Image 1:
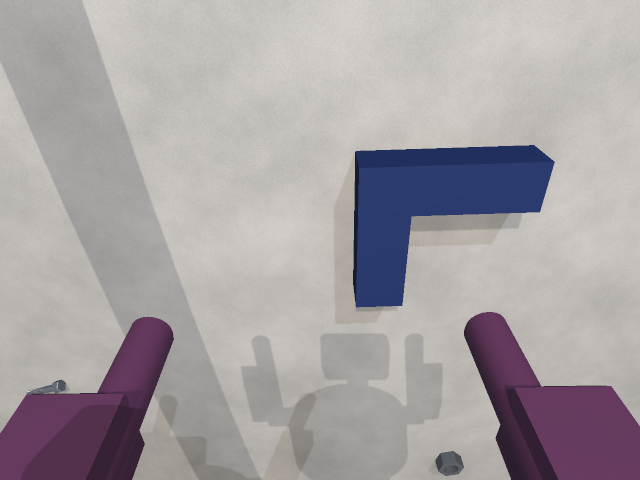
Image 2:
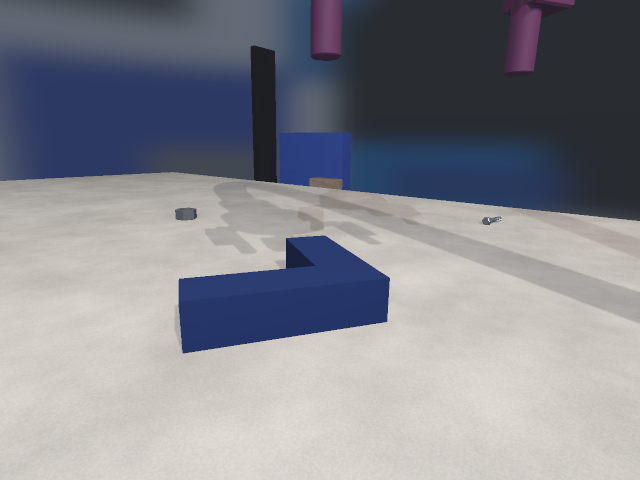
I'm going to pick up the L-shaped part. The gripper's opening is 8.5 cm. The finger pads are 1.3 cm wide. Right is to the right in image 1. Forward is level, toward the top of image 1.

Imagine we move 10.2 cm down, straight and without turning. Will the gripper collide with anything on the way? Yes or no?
Yes

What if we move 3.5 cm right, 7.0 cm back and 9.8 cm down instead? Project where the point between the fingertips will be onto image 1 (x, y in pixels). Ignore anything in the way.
(377, 294)

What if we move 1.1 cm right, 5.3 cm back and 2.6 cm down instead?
(344, 376)
